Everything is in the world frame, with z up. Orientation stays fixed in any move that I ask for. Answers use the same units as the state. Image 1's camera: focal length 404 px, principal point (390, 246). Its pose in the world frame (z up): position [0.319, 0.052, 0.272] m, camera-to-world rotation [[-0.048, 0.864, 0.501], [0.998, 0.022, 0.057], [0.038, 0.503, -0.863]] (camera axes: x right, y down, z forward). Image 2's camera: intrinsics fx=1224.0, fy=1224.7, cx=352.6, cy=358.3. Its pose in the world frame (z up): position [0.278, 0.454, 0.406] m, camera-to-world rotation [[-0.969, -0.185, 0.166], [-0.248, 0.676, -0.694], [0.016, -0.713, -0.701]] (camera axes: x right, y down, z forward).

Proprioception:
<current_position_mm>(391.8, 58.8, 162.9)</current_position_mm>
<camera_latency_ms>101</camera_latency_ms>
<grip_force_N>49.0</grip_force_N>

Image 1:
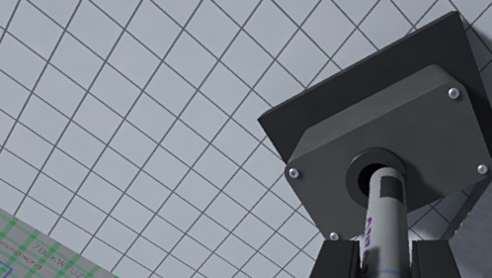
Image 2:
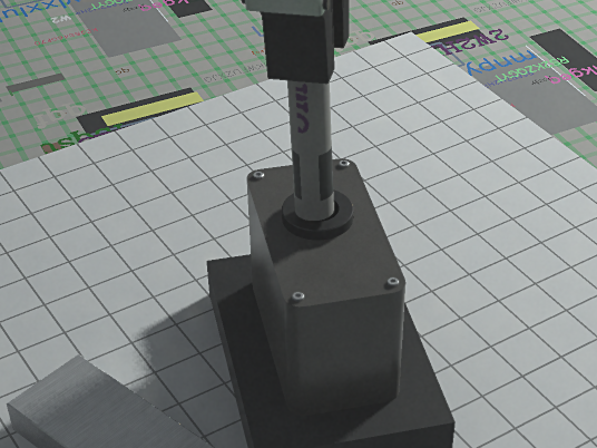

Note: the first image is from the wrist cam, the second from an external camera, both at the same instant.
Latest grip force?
49.0 N
